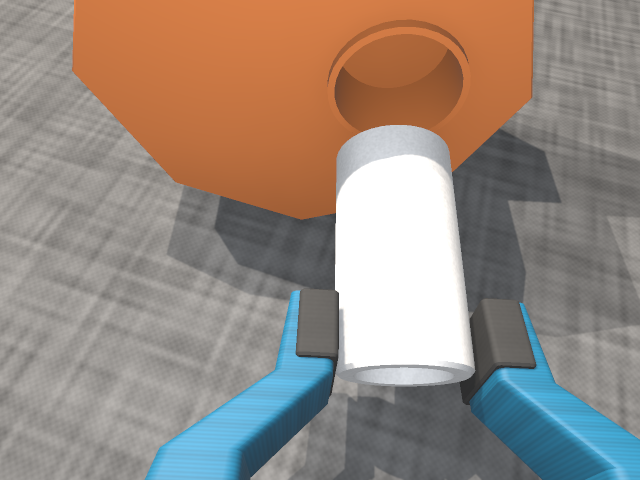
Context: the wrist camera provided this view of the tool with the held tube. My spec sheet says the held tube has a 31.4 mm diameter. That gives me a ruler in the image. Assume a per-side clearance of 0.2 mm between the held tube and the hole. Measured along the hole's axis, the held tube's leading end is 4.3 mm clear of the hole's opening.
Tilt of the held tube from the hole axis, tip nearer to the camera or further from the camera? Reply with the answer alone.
Nearer
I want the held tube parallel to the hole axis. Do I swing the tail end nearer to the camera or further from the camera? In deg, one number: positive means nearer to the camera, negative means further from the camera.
8
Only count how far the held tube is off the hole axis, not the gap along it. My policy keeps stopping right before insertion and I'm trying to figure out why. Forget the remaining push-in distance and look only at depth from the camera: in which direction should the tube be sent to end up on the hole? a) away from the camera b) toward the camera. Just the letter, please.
b
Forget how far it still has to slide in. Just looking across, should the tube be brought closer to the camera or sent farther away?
closer
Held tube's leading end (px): (392, 160)
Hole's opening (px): (397, 92)
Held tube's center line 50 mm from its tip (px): (401, 337)
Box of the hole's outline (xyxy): [334, 34, 462, 138]
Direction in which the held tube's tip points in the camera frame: [0.03, -0.90, 0.44]
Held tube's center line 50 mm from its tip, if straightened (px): (404, 327)
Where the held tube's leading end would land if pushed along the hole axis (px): (391, 149)
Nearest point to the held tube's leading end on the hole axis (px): (398, 103)
